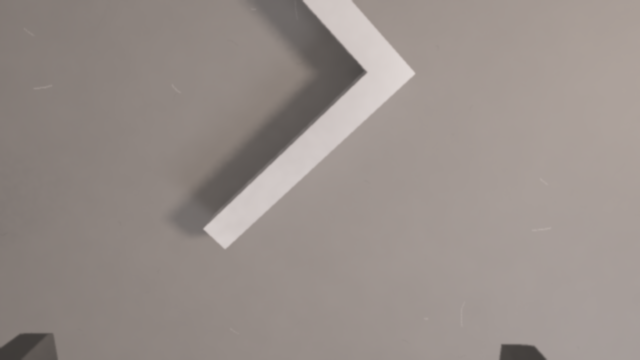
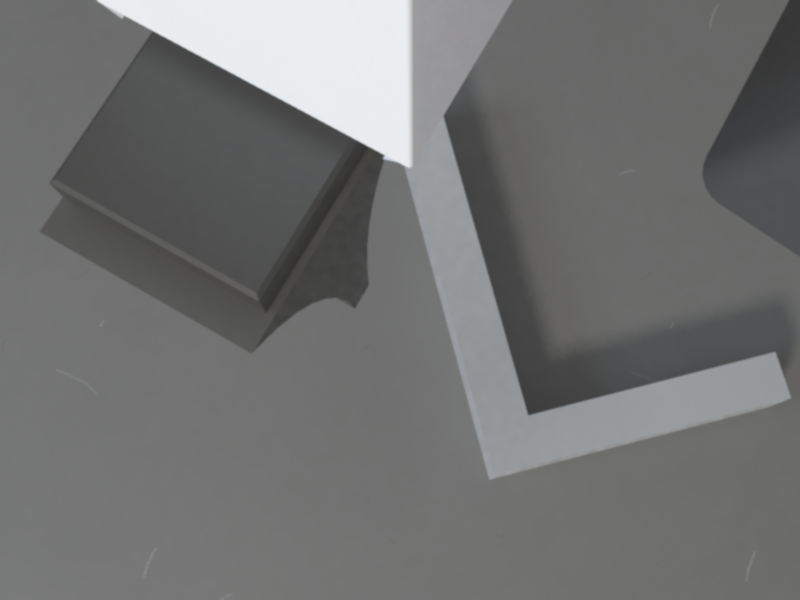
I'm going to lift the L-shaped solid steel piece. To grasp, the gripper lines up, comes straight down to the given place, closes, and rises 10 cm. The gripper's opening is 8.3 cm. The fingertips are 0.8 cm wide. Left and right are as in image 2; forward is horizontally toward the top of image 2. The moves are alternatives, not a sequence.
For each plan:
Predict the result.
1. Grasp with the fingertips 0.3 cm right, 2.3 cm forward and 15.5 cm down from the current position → It swings in the fingers, since they grip too far from its center of mass.
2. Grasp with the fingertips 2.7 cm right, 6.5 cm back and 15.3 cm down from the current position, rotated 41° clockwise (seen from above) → A finger hits the L-shaped solid steel piece on the way in.
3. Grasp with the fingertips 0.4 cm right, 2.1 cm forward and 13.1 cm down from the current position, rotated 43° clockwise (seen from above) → The fingers miss it, and close on air.
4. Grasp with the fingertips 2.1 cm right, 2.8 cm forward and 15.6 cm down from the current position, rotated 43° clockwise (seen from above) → It swings in the fingers, since they grip too far from its center of mass.
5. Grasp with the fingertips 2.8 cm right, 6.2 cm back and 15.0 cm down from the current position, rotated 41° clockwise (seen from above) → A finger hits the L-shaped solid steel piece on the way in.
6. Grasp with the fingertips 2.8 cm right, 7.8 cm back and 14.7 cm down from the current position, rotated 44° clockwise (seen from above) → The fingers miss it, and close on air.
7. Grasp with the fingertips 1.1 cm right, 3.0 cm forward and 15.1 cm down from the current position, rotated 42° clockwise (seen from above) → It swings in the fingers, since they grip too far from its center of mass.
